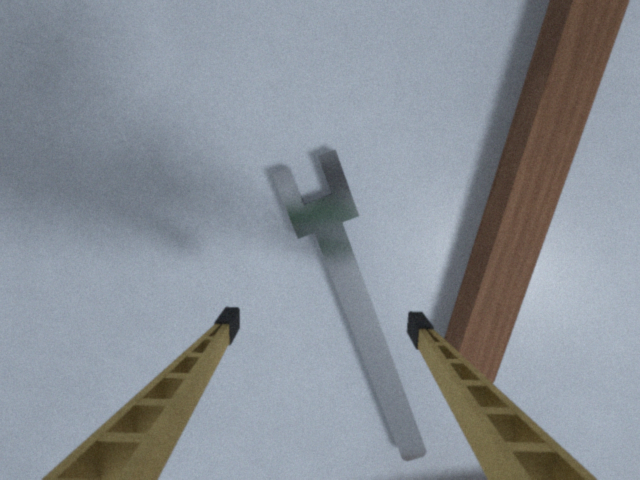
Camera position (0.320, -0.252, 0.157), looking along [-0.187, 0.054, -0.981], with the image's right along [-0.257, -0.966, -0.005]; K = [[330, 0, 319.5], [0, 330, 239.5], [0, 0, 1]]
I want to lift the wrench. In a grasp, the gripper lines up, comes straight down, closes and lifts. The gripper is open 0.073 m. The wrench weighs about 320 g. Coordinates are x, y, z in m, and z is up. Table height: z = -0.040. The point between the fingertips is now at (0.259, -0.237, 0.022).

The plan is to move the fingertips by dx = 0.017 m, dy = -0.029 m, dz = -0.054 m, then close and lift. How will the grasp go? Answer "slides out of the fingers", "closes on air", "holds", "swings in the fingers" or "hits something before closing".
hits something before closing
